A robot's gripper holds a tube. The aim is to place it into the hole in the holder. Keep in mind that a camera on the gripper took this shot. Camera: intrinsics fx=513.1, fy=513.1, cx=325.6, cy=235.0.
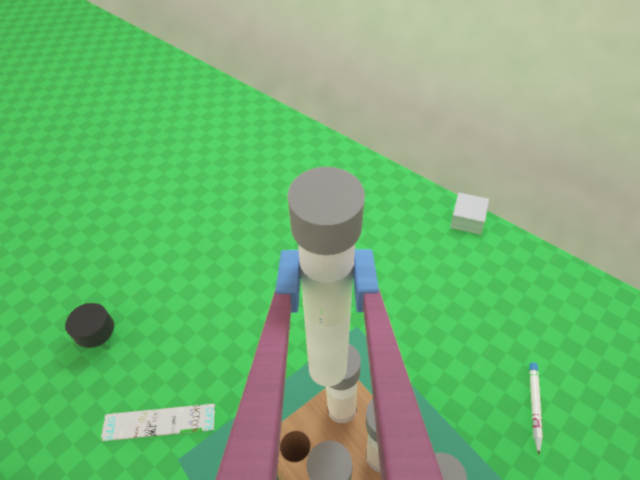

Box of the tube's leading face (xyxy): [310, 352, 344, 385]
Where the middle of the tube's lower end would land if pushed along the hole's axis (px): (333, 433)
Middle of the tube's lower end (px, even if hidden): (327, 368)
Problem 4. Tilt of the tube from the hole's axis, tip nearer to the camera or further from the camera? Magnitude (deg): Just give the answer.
Further, 3°
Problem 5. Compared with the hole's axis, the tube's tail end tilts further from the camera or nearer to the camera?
Nearer
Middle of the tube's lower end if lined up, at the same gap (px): (278, 383)
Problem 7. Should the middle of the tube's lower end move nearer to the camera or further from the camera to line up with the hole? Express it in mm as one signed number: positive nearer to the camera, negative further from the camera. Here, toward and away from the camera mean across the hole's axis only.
2.3
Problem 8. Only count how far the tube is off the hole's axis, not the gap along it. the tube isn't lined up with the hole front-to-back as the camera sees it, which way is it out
back, away from the camera
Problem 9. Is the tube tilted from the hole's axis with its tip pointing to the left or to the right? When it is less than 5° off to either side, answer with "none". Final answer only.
none
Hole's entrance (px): (295, 446)
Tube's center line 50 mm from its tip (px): (327, 315)
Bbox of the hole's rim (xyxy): [279, 430, 310, 462]
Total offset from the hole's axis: 22.7 mm
